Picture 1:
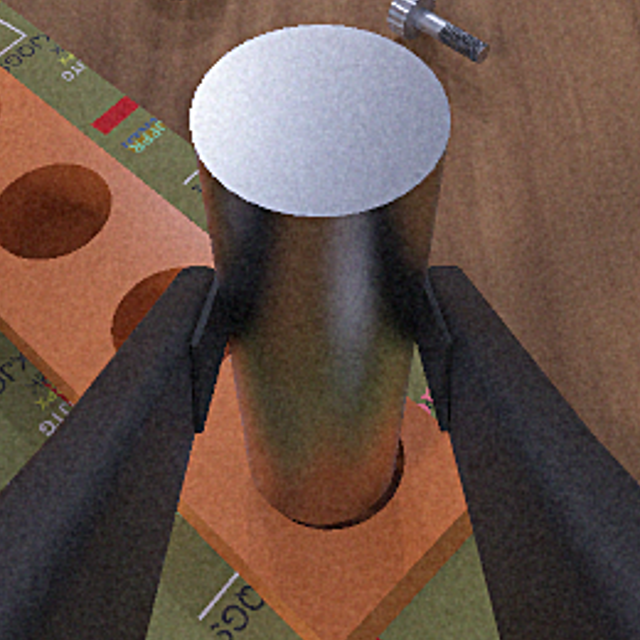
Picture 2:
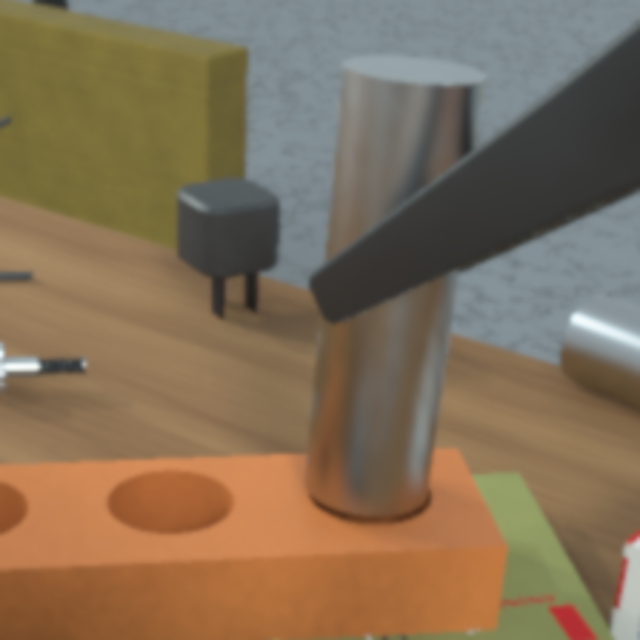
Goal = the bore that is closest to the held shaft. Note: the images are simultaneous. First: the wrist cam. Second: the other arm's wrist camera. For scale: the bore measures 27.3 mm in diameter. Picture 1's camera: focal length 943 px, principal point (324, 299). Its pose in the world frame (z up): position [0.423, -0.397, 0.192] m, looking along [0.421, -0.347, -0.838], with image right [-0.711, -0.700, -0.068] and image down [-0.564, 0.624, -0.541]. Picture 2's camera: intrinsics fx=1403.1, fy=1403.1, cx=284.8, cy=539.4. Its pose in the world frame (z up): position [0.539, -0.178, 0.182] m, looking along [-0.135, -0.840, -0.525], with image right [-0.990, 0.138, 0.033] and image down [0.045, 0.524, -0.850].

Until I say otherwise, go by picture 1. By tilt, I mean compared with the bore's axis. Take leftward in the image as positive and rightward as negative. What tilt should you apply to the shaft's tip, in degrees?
-4°

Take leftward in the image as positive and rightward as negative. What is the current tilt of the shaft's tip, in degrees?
4°

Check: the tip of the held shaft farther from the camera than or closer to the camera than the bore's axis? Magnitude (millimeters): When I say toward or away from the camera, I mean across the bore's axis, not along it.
0 mm

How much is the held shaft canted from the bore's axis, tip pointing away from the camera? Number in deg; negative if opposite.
1
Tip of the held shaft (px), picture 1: (321, 452)
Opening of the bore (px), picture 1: (330, 458)
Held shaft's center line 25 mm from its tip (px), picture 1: (321, 389)
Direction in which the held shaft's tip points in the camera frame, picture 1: [0.00, 0.54, 0.84]
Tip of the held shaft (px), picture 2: (365, 486)
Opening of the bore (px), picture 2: (369, 492)
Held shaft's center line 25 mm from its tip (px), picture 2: (378, 380)
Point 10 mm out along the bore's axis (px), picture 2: (372, 452)
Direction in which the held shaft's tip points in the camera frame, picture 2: [-0.08, 0.87, 0.48]
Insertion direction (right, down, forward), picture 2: [-0.03, 0.85, 0.53]
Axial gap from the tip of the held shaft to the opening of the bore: 2 mm
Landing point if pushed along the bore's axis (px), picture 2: (365, 494)
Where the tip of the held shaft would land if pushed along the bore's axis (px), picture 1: (322, 457)
